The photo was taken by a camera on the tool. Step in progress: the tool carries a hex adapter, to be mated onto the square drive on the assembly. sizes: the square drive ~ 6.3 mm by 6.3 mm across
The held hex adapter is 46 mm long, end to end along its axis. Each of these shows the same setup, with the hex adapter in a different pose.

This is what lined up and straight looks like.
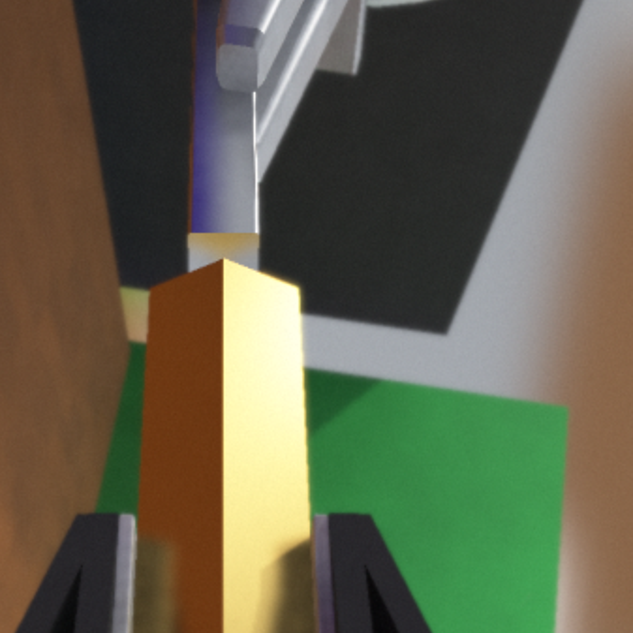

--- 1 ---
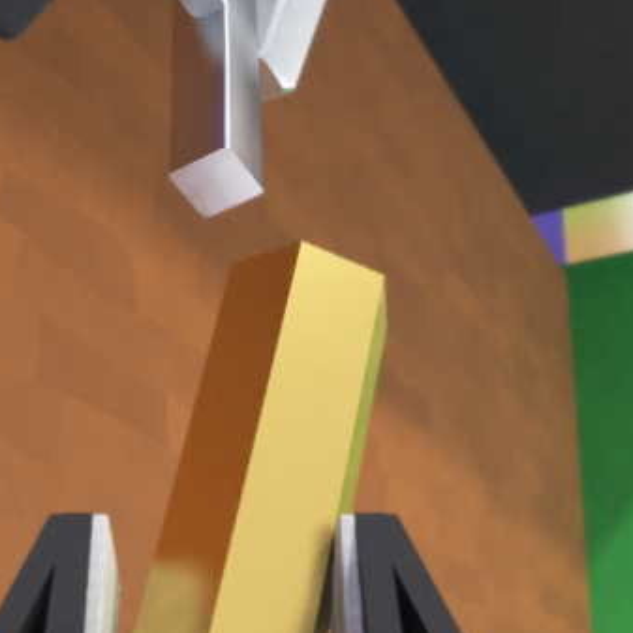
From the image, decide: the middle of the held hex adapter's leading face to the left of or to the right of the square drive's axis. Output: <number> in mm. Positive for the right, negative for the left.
+7.9
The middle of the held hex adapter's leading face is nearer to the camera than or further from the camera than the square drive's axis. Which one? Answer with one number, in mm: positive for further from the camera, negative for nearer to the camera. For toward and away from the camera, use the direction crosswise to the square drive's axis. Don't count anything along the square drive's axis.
+1.6
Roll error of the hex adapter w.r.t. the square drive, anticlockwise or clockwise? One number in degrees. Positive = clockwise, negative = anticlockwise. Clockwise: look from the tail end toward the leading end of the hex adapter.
+23
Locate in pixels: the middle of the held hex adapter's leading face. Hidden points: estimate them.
(311, 291)
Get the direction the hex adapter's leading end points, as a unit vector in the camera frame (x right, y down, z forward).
[0.22, -0.89, 0.40]

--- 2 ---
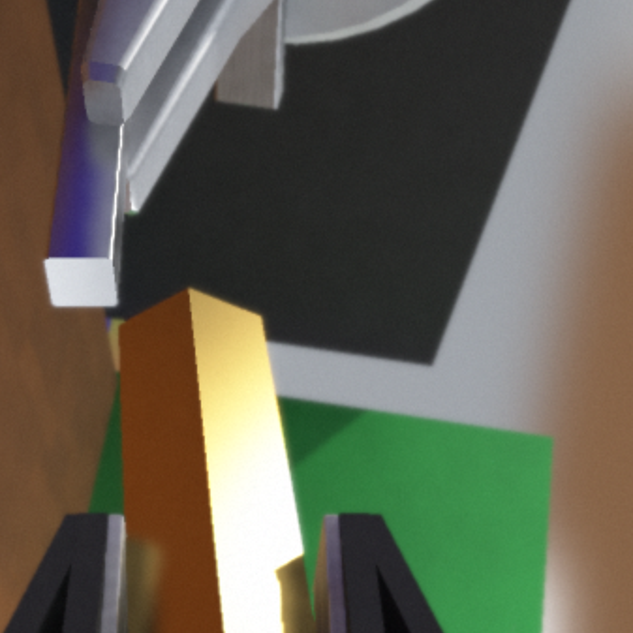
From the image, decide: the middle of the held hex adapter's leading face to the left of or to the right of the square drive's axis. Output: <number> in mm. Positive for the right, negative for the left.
+10.4
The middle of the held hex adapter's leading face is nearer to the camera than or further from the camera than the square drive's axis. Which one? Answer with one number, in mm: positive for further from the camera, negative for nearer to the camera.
-1.2
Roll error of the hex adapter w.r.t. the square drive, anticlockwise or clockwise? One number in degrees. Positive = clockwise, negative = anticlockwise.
0
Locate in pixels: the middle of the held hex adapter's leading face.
(190, 350)
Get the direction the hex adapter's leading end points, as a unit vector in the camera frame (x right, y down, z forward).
[-0.09, -0.73, 0.68]

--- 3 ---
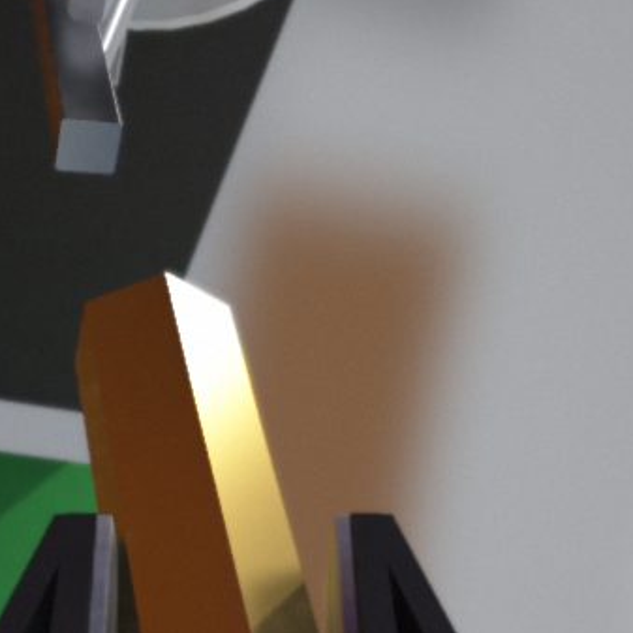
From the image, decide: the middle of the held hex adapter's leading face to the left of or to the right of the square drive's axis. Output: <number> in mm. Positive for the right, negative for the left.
+2.2
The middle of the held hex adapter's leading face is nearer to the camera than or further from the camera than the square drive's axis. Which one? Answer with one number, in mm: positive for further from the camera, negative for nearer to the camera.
-0.8
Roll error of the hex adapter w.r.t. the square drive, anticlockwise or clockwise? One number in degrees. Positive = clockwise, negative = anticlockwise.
0
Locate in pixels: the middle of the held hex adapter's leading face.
(150, 332)
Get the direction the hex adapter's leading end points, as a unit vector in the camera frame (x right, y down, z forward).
[-0.19, -0.78, 0.60]

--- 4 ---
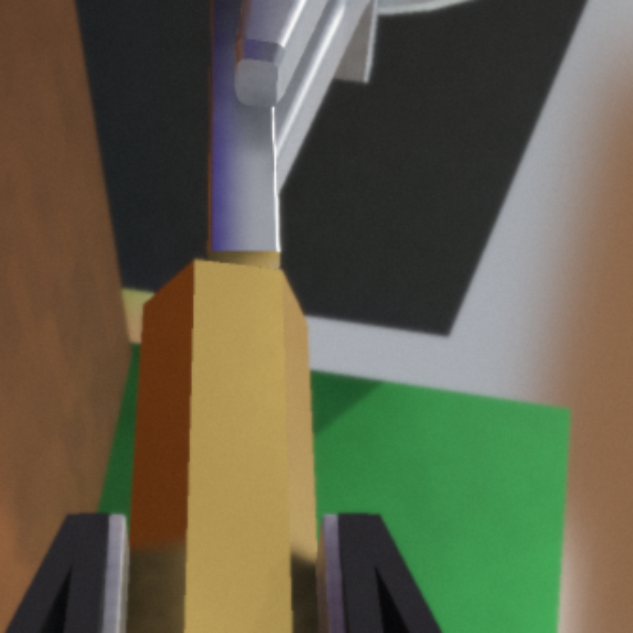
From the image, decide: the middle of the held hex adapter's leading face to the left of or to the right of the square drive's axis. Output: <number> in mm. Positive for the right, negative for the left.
-1.6
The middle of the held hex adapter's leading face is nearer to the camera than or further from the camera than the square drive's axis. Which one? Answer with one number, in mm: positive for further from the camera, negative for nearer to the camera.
-0.4
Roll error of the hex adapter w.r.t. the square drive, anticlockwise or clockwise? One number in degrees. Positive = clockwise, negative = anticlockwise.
-21
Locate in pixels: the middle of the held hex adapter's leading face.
(226, 311)
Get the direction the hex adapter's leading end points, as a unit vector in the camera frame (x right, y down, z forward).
[0.01, -0.85, 0.53]

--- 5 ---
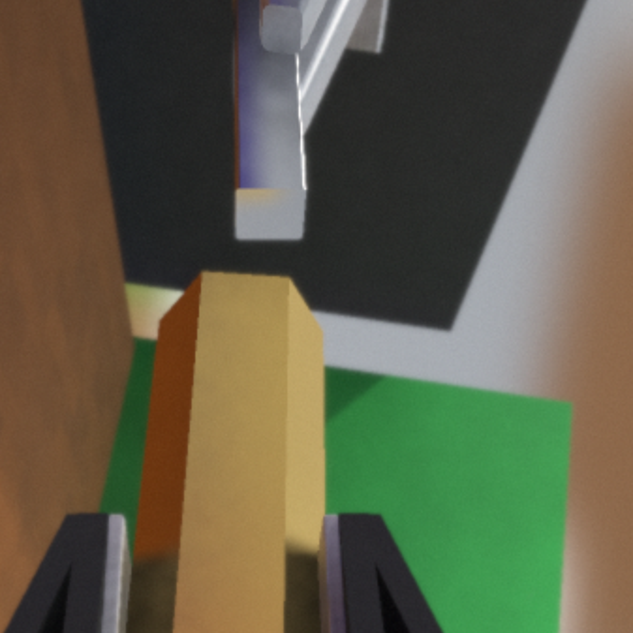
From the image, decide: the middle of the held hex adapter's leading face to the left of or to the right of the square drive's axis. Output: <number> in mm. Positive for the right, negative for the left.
-2.8
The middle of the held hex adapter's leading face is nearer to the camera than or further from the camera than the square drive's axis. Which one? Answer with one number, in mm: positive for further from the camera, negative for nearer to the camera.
+2.3
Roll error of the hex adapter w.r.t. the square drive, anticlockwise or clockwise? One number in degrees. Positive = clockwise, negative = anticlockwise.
-27
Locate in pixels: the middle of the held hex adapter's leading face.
(241, 323)
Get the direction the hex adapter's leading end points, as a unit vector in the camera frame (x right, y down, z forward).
[0.05, -0.81, 0.59]

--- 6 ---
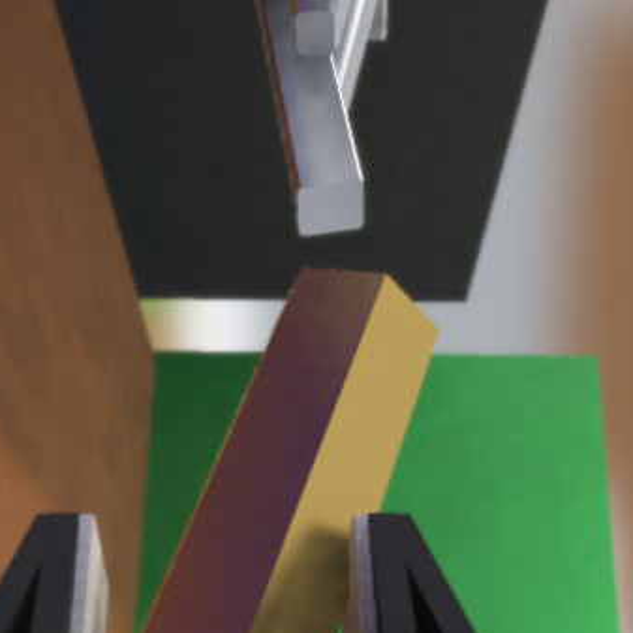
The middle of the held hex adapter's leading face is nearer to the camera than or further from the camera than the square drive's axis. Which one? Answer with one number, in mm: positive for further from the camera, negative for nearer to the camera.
-3.3
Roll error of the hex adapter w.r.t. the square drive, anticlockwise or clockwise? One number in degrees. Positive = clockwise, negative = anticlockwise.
+19
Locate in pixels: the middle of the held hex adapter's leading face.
(357, 320)
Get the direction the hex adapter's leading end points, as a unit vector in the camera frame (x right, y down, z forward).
[0.35, -0.80, 0.48]

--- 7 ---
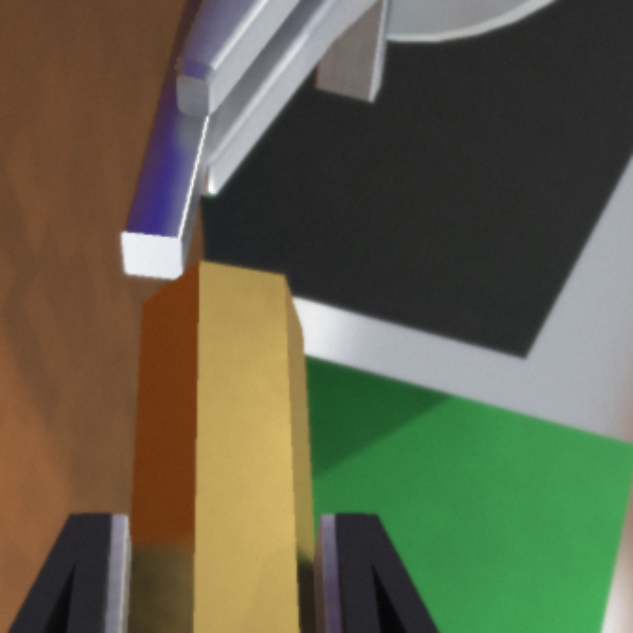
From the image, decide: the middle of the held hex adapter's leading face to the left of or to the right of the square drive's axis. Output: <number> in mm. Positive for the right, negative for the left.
+8.0
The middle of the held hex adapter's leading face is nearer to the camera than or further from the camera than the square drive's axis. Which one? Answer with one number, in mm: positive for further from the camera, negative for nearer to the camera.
-14.9
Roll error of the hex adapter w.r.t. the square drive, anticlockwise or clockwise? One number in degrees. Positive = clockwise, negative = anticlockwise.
-16
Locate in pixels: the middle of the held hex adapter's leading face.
(224, 314)
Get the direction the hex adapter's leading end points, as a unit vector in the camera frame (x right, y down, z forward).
[0.00, -0.84, 0.55]
